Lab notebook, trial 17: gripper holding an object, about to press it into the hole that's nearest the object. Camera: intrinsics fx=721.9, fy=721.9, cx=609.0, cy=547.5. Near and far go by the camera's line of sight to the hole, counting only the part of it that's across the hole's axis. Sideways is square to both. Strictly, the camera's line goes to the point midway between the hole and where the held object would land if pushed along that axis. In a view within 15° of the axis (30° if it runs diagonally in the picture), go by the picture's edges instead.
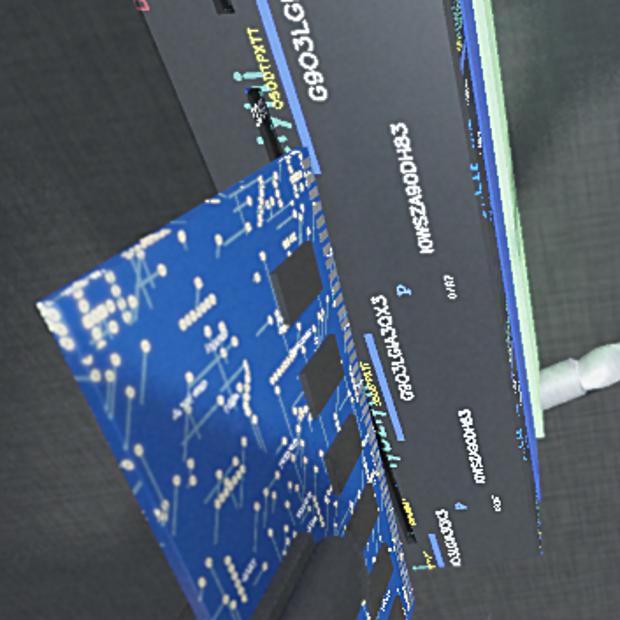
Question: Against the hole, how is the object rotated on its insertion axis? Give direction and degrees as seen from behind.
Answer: Clockwise 3°
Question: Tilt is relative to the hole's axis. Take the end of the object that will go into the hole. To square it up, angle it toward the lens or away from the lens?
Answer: Toward the lens
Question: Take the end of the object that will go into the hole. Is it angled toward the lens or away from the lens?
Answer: Away from the lens
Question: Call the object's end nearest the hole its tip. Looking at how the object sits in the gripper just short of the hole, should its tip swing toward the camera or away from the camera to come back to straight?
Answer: Its tip should swing 4° toward the camera.
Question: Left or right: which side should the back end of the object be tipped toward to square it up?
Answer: Right
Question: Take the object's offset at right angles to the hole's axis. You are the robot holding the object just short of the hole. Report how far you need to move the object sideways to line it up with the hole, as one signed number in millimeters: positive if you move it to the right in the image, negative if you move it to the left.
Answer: -4.7 mm
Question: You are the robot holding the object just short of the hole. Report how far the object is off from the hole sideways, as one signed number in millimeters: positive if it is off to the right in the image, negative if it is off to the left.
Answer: +4.7 mm
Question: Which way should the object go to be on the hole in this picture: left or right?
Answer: left
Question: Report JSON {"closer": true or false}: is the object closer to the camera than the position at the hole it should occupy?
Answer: {"closer": false}
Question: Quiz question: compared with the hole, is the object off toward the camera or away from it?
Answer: Away from it
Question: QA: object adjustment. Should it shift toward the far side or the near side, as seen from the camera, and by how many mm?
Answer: Near side, 5.2 mm
